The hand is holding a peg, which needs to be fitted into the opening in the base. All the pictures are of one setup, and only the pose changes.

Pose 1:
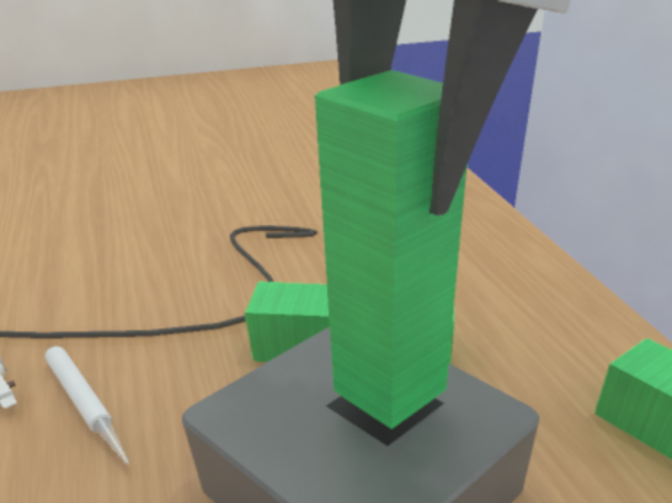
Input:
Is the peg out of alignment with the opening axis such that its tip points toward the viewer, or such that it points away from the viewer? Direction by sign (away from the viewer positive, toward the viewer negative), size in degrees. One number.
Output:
0
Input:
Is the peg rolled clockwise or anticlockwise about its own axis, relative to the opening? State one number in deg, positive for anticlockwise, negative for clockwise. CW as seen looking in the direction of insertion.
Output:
-1
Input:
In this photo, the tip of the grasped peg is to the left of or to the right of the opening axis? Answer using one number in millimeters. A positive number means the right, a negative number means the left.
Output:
2.0
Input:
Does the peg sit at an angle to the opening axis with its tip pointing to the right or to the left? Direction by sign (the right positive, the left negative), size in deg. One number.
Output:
0
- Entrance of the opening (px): (385, 404)

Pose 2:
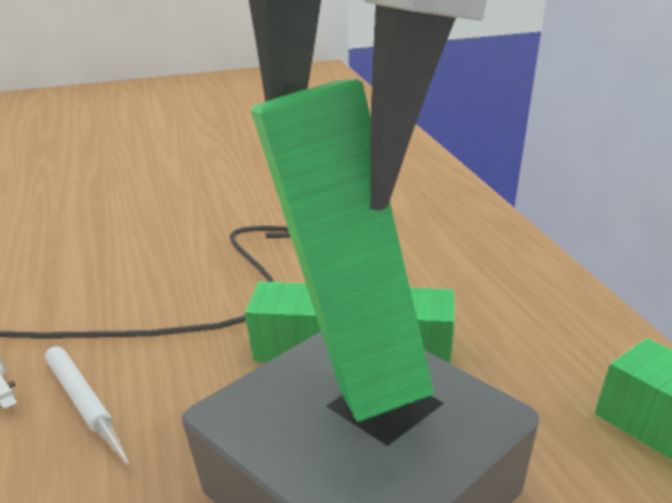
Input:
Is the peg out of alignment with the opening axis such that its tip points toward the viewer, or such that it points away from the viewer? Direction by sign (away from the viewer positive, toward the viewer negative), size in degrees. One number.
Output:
-11
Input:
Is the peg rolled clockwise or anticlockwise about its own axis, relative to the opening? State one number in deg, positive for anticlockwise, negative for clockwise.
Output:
-30
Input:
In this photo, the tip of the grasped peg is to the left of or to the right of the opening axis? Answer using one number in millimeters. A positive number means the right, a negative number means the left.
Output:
0.0
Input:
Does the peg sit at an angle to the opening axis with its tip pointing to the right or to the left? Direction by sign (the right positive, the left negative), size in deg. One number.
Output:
14
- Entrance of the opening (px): (385, 404)

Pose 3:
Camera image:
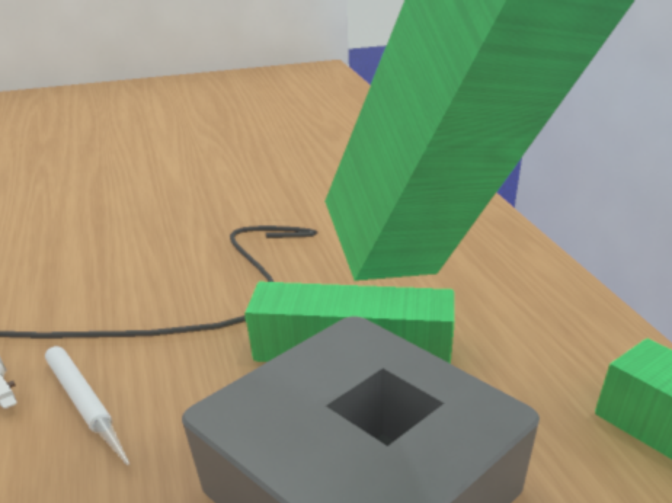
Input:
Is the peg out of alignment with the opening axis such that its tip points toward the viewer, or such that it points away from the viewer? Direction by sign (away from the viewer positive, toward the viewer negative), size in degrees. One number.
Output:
22
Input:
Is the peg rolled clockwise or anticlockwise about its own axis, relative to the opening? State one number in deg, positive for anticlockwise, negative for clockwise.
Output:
-23
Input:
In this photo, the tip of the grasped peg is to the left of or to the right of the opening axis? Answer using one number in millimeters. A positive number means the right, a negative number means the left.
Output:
-2.0
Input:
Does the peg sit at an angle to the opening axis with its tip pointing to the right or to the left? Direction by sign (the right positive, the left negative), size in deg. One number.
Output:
-21
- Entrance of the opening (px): (385, 404)

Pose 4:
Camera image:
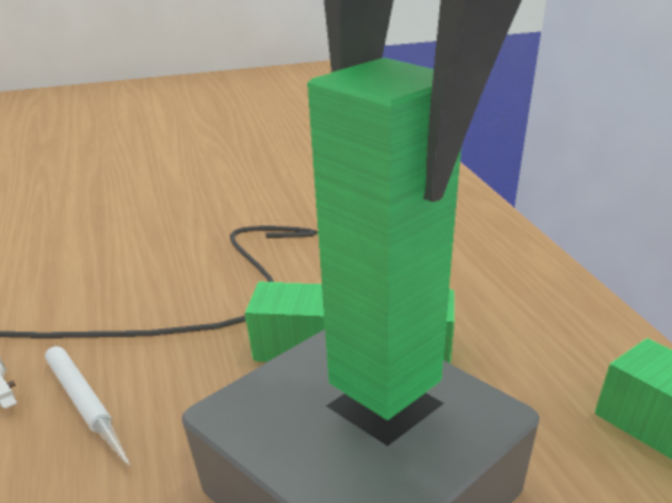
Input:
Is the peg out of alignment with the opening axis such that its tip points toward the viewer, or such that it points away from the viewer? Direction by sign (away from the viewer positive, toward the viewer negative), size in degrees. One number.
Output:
0
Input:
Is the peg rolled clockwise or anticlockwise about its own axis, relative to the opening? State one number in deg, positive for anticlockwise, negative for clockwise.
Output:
0
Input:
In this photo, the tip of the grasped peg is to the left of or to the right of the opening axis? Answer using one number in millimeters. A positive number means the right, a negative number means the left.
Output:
0.0
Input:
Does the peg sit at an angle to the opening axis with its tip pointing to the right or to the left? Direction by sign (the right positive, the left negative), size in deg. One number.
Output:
0
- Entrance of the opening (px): (385, 404)

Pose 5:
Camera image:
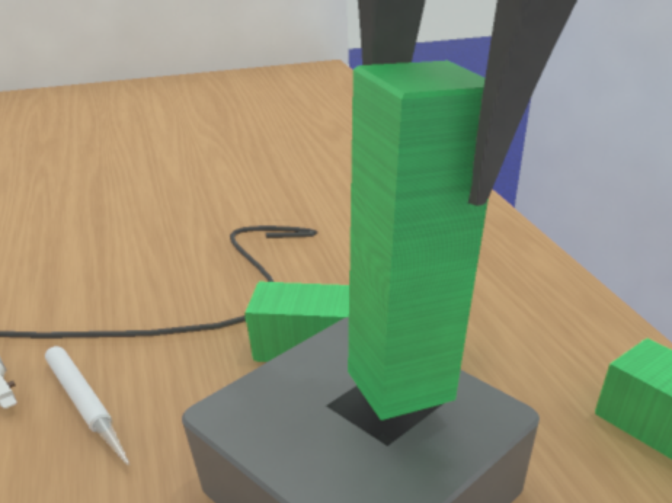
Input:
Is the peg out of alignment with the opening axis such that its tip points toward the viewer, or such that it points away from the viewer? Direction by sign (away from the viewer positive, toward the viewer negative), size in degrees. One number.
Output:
-2
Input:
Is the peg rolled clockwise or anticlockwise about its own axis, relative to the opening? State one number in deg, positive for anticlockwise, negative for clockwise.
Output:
-22
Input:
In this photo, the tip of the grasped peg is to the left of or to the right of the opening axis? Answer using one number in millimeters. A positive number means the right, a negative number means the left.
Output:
6.2
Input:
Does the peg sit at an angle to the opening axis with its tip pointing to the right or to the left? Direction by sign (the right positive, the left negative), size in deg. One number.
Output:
-3
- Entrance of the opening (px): (385, 404)

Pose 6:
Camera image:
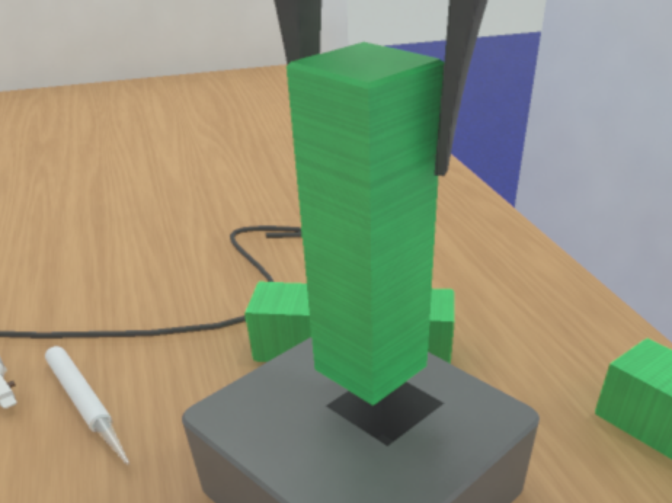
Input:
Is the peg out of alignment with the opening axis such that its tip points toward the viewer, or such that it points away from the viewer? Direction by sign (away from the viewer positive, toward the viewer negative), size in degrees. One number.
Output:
1
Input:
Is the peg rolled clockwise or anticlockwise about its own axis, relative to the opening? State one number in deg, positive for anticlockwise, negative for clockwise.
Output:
1
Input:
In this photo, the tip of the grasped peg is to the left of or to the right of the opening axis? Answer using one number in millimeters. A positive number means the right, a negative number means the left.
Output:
-5.9
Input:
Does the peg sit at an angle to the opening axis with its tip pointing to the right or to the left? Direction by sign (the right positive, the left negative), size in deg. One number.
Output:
0
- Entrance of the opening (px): (385, 404)

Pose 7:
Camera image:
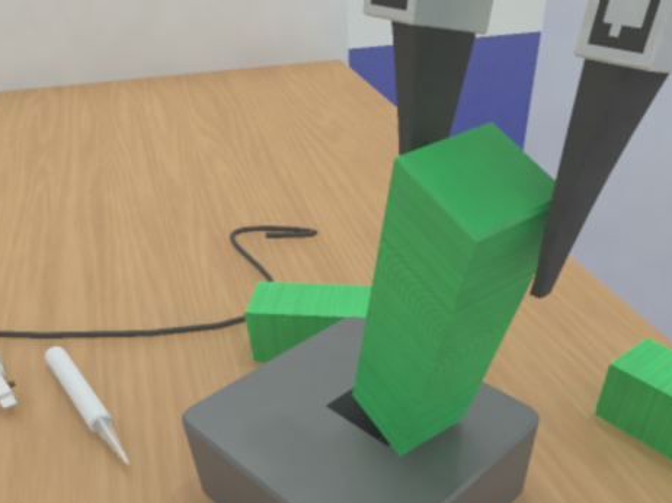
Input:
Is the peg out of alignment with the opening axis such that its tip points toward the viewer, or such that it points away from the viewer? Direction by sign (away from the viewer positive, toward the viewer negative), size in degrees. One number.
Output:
17
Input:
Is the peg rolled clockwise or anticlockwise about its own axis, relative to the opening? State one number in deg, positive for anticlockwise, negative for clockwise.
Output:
-10
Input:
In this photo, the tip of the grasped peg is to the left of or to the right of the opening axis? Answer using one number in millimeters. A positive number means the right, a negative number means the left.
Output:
9.4
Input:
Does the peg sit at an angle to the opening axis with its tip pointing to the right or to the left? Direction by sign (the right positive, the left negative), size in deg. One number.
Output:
-8
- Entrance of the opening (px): (385, 404)

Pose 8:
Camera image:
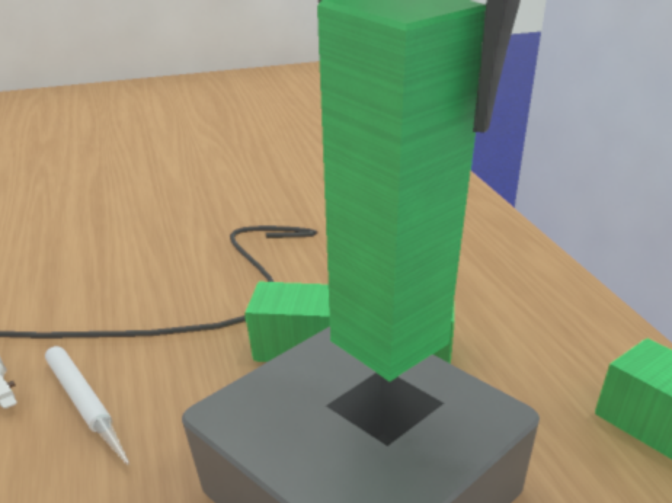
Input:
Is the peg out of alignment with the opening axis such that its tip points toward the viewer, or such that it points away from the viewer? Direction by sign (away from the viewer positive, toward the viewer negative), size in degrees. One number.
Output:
2
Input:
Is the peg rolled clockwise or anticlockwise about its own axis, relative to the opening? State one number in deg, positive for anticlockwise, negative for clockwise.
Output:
-2
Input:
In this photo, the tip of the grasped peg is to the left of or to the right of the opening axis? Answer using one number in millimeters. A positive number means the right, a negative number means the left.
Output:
1.6
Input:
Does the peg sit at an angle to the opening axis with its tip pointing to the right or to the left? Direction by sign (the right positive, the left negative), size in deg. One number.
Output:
-1
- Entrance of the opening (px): (385, 404)
